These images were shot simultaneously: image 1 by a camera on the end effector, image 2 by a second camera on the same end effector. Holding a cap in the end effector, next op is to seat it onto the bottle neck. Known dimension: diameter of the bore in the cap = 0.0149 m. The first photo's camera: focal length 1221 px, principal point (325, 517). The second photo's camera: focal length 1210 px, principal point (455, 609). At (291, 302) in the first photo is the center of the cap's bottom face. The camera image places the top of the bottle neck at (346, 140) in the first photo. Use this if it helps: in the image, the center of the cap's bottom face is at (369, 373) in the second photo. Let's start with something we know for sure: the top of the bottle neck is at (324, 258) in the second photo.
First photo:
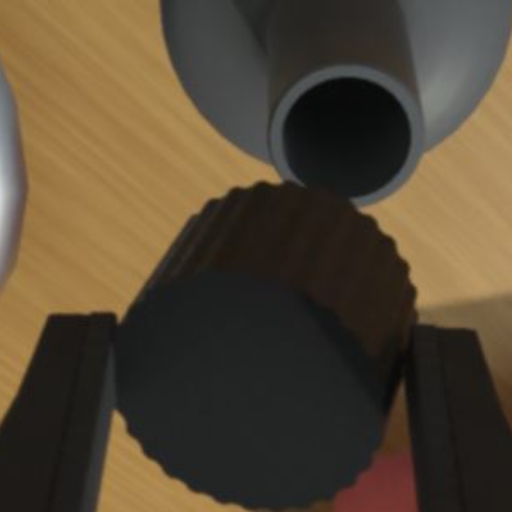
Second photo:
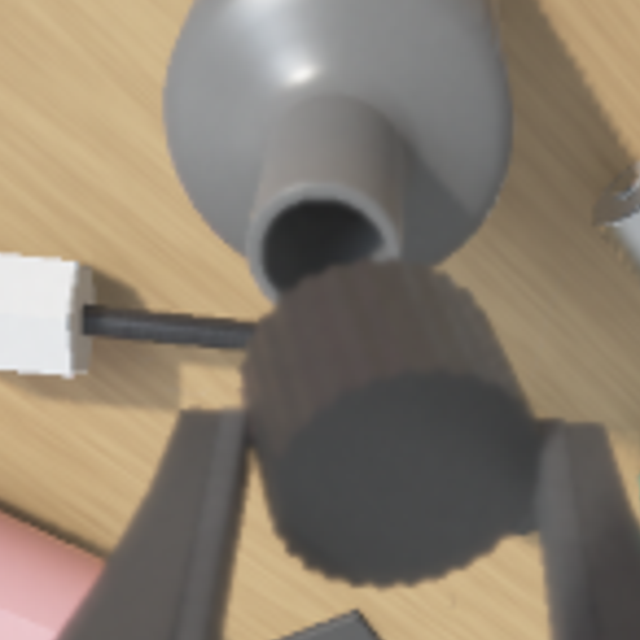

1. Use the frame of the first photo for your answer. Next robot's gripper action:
Tilt the cap's tail end 13° right and 4° away from the camera, pivoting on its leading end. Move the cap 4.7 mm right and 1.8 mm towards the camera. Then slide it straight on.
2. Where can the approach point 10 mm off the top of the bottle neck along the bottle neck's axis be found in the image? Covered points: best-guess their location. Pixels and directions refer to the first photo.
(350, 198)
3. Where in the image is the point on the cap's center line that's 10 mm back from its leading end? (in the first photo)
(256, 375)
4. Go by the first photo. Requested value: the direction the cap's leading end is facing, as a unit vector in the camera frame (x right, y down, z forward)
[0.22, -0.62, 0.75]
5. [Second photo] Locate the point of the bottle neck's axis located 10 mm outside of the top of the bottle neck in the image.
(317, 317)
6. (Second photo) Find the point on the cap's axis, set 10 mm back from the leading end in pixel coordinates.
(400, 460)
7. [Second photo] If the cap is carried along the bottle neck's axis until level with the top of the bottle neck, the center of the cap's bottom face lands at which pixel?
(377, 237)
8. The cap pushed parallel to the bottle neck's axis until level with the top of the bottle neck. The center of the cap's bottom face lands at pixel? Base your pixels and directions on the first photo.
(291, 161)
